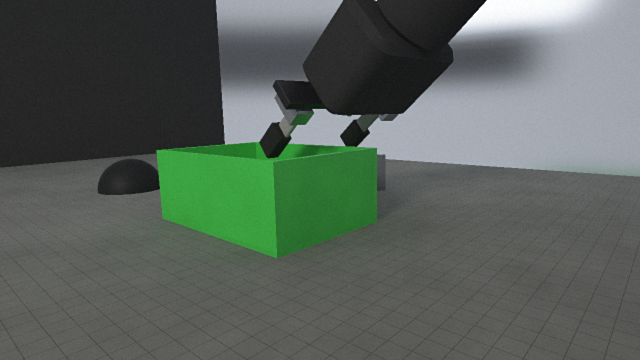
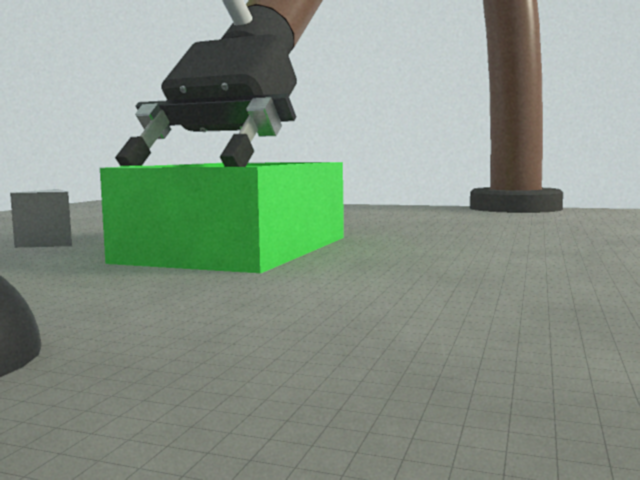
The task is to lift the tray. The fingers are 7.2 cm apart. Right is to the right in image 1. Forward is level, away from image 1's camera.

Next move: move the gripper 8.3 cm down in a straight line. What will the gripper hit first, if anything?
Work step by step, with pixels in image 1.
Path of the gripper's tip: (311, 145) to (314, 245)
Height above the table: 5.2 cm to -3.1 cm
After 2.2 cm, the body of the gripper hits the tray at (368, 148).
Answer: The tray
